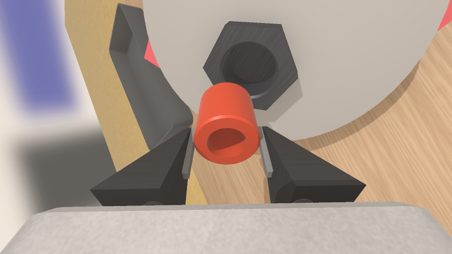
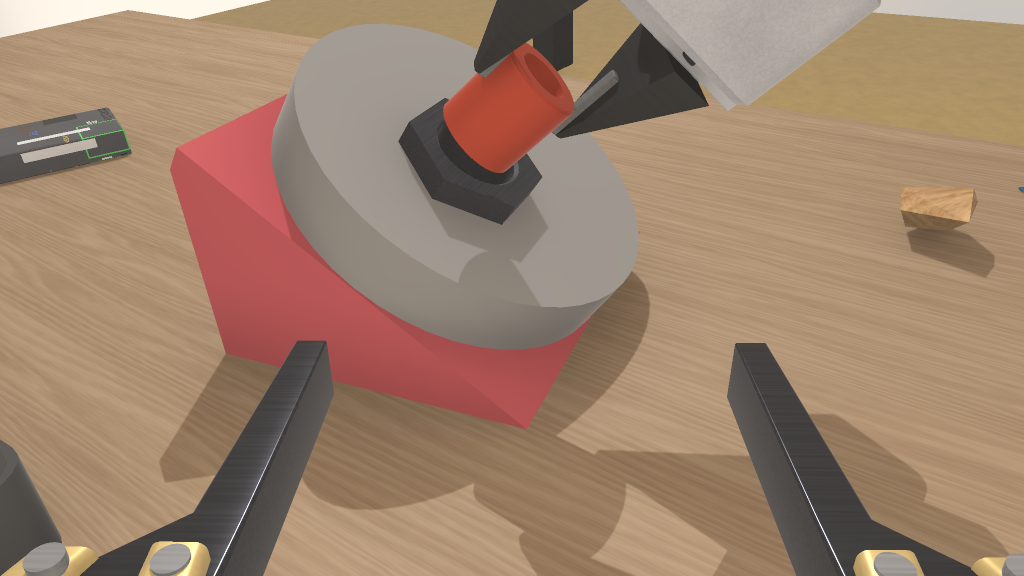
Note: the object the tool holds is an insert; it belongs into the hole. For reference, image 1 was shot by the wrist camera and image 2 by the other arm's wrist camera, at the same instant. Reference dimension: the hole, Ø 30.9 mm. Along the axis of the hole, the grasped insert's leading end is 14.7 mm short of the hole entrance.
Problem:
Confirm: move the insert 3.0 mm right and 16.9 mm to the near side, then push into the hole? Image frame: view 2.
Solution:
Not yet. That move goes the wrong way. Tilt the insert's back end 13 deg left and 7 deg to the near side, pivoting on its leading end. Shift the insert 3.0 mm right and 16.9 mm to the far side. Then slide it straight in.
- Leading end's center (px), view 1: (226, 106)
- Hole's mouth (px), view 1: (248, 72)
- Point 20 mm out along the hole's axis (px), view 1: (241, 89)
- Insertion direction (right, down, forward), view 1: [0.25, -0.62, 0.74]
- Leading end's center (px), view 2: (476, 136)
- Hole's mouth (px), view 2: (478, 150)
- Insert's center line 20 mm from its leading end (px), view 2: (520, 97)
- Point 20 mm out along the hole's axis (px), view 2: (505, 108)
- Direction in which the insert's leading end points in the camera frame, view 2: [-0.70, 0.52, 0.48]
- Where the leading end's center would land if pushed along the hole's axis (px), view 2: (456, 167)
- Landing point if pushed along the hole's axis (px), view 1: (232, 93)
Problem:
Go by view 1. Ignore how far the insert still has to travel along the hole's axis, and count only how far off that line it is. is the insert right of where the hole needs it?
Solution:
no
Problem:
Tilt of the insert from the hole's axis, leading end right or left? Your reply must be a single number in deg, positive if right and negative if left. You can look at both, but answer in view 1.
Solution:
-14
